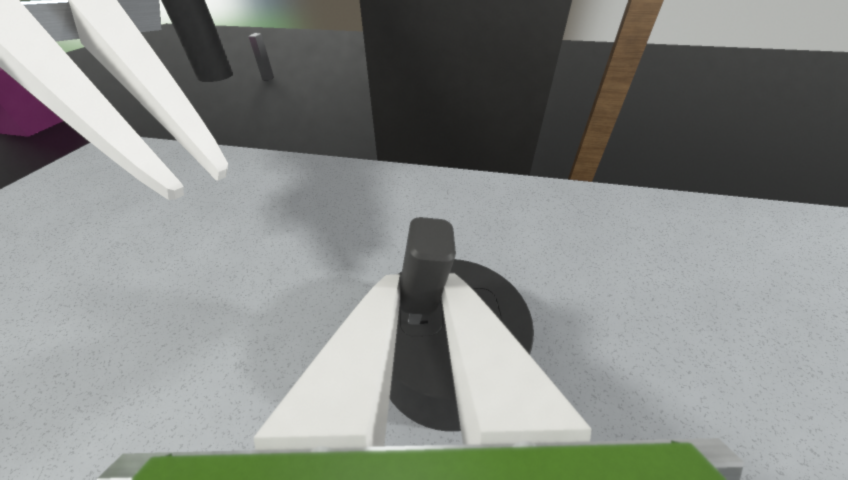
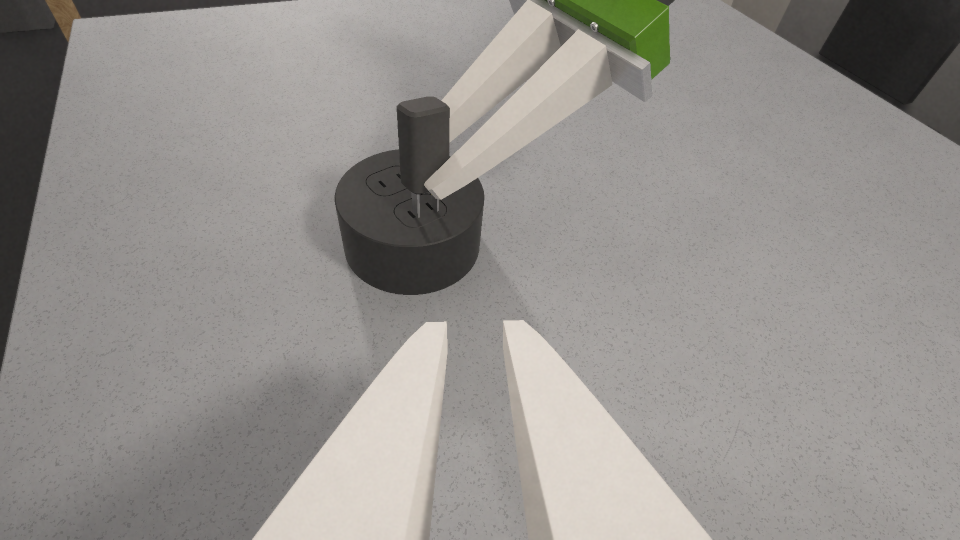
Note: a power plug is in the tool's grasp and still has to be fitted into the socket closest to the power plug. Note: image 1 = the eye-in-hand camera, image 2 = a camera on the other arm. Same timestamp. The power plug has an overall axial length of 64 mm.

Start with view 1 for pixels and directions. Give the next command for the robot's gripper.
Swing the power plug's top 9° left and 5° away from the camera, pivoting on its bottom. Twist it 3° counterclockwise, as seen from its top. Shift the power plug 0.4 cm right and 0.1 cm away from the camera. Then slide it straight in.
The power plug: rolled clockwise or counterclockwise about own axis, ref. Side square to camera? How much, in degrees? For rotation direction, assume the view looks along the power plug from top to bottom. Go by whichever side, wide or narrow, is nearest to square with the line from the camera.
12° counterclockwise
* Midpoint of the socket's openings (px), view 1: (421, 312)
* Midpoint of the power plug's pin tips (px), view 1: (413, 313)
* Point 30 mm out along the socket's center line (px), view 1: (420, 277)
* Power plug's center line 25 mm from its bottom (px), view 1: (419, 288)
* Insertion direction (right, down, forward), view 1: [0.01, 0.73, 0.69]
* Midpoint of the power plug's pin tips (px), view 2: (425, 212)
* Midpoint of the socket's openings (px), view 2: (420, 210)
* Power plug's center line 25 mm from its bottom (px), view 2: (424, 174)
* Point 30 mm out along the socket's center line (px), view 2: (419, 169)
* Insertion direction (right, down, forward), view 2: [-0.07, 0.65, 0.75]
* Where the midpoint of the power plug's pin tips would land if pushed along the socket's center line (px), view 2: (425, 213)
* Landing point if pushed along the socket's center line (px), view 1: (413, 314)
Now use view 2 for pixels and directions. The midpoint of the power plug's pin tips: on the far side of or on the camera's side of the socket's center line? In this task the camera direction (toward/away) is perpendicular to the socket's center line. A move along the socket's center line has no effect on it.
Camera's side
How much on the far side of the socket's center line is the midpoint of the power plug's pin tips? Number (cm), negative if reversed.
-0.3
